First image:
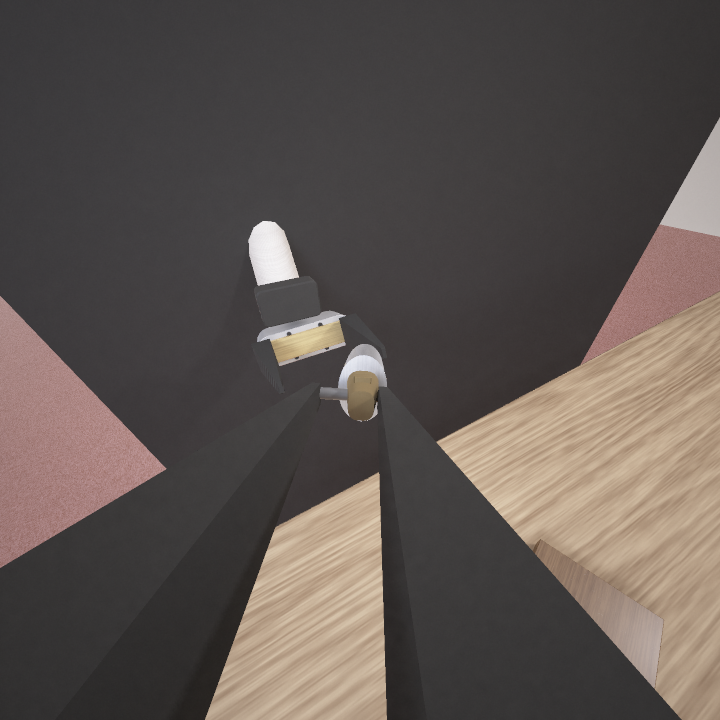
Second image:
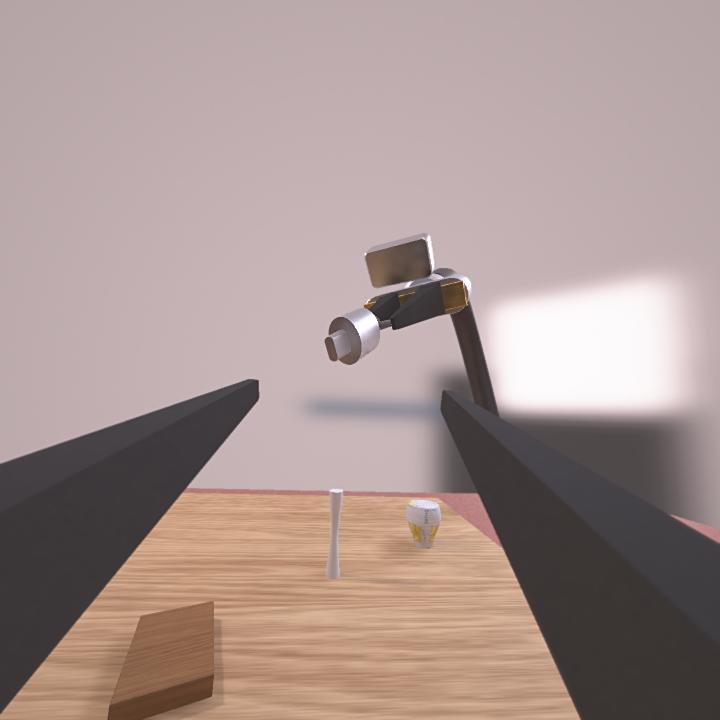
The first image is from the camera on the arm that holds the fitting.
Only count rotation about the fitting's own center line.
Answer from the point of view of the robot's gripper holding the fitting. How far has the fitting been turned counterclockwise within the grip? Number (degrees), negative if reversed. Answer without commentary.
0
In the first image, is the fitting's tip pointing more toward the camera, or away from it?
away
